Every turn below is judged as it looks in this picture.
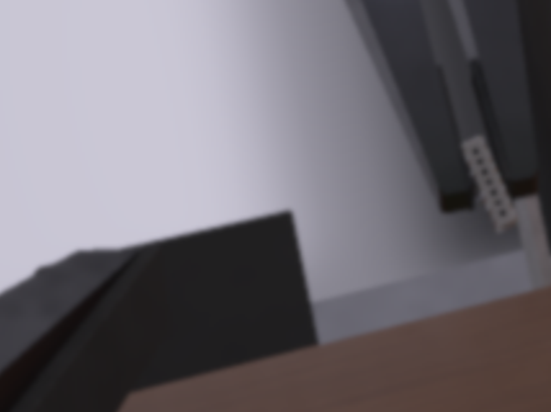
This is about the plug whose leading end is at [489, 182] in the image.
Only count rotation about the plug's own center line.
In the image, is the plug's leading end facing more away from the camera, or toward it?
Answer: toward
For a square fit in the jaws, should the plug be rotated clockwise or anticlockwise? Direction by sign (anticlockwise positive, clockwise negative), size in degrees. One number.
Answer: -12
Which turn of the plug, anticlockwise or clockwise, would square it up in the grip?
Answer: clockwise
